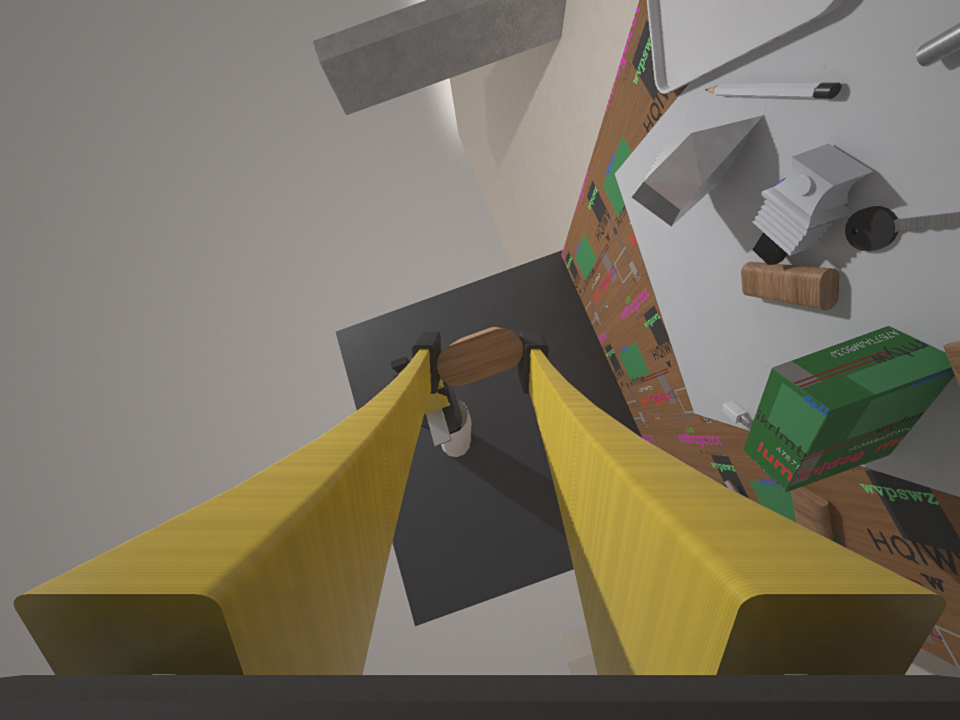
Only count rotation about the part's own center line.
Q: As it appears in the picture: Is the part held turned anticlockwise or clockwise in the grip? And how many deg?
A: 20° anticlockwise
